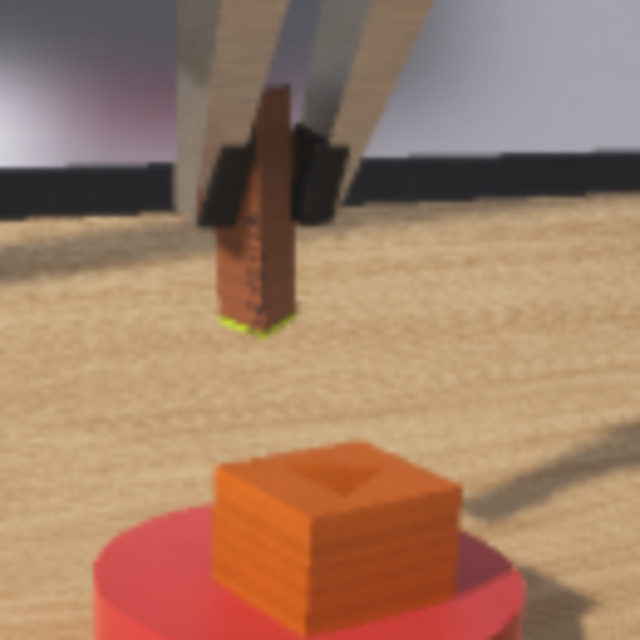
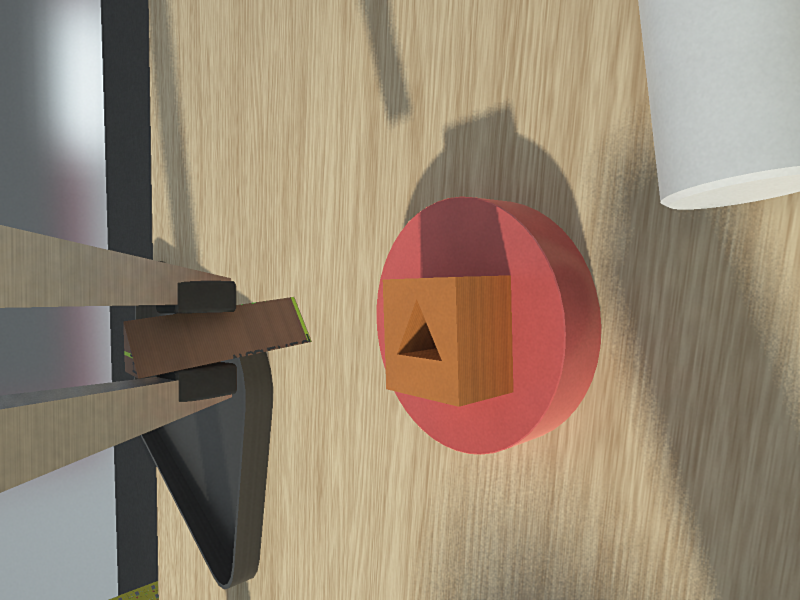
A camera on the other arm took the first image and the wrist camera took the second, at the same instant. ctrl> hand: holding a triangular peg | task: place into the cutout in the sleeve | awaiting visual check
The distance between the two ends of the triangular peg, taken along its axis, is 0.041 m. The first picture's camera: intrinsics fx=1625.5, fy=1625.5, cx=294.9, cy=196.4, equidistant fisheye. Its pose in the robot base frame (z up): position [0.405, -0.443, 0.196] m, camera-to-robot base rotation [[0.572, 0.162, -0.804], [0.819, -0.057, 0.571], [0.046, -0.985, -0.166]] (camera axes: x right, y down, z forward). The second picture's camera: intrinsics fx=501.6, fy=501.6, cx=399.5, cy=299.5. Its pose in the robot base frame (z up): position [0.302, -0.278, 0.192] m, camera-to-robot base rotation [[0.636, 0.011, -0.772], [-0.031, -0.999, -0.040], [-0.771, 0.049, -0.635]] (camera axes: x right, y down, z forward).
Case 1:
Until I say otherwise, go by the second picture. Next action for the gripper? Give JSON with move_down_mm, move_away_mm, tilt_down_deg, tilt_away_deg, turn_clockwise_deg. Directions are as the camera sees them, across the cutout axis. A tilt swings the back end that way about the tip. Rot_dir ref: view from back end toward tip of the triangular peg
{"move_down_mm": 6.5, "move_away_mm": -28.1, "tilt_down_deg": -5, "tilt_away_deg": -1, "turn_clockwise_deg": 0}

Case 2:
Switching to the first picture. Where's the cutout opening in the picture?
(337, 476)

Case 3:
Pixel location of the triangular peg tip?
(259, 326)

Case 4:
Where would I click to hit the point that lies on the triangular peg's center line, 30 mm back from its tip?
(253, 156)

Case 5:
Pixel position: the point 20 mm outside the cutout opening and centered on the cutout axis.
(344, 356)

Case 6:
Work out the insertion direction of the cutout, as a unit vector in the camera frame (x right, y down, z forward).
[-0.05, 0.99, 0.17]

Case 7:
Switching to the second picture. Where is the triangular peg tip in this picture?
(297, 325)

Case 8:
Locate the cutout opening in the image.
(417, 338)

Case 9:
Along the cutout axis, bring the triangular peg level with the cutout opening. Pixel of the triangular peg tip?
(352, 320)

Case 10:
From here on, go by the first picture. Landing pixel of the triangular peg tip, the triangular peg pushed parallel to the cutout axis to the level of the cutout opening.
(255, 425)
